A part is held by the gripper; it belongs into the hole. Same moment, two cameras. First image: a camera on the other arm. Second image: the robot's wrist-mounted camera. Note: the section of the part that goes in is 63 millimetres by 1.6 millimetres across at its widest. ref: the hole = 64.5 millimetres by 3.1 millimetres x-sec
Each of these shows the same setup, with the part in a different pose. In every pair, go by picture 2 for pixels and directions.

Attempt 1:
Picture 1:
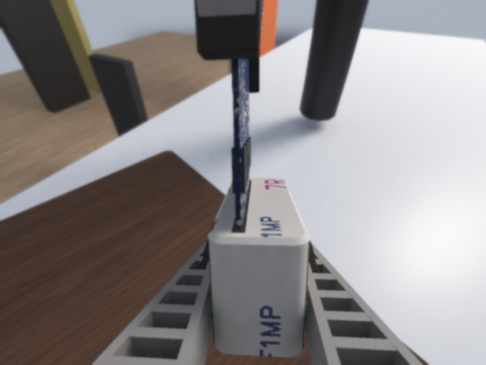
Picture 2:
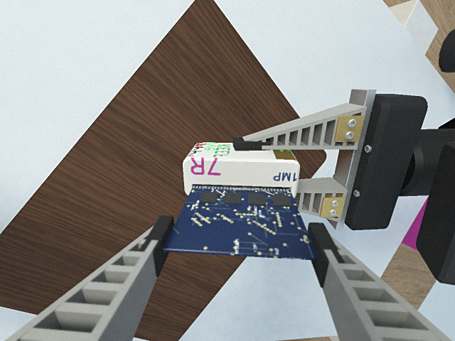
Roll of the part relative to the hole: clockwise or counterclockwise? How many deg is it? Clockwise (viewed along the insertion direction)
0°
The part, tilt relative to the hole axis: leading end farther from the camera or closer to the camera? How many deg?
0°
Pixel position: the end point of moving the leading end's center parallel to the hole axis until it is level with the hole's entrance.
(240, 188)
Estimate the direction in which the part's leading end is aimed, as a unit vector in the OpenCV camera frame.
[0.08, -0.39, 0.92]

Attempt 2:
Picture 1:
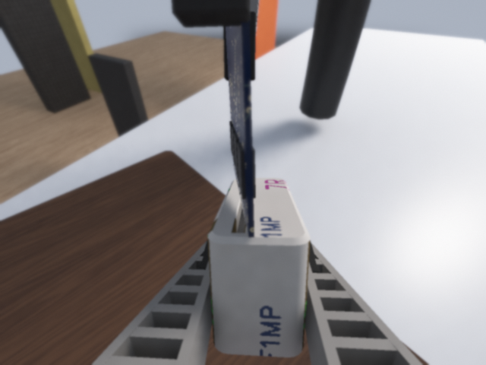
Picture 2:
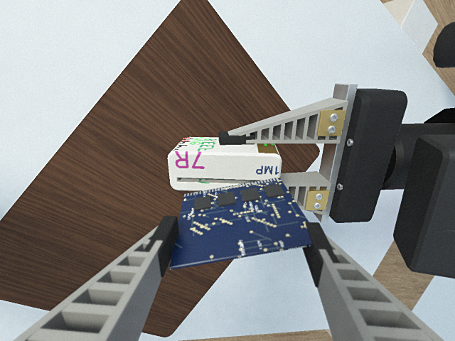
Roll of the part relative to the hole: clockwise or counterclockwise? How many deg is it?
counterclockwise, 9°
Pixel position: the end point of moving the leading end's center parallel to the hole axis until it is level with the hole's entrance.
(232, 183)
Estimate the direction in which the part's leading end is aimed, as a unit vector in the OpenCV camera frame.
[-0.06, -0.42, 0.91]

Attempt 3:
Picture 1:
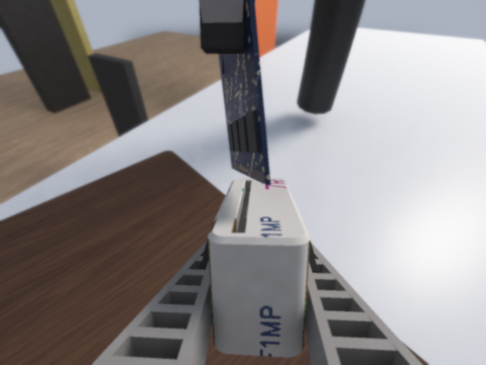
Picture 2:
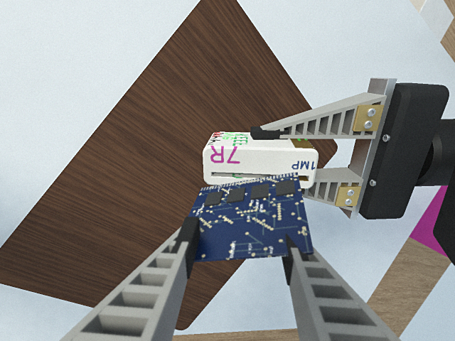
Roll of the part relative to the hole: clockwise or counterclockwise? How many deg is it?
counterclockwise, 16°
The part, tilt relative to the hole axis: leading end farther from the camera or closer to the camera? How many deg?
closer, 5°
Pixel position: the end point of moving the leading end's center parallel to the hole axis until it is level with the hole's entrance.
(246, 175)
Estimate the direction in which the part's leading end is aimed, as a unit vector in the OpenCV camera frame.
[0.17, -0.50, 0.85]
